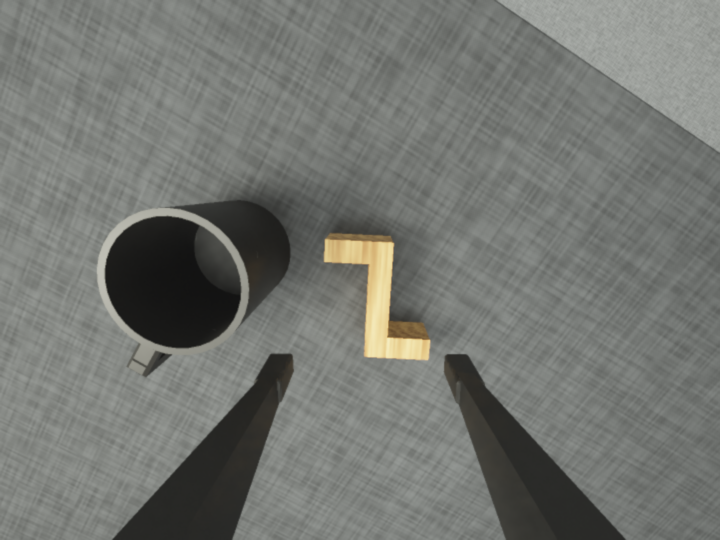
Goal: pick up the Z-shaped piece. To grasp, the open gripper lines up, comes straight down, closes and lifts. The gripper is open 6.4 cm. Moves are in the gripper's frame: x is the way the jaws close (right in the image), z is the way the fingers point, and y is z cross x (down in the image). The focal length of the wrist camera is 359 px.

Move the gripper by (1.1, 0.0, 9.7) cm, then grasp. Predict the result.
It's held firmly, and lifts cleanly.
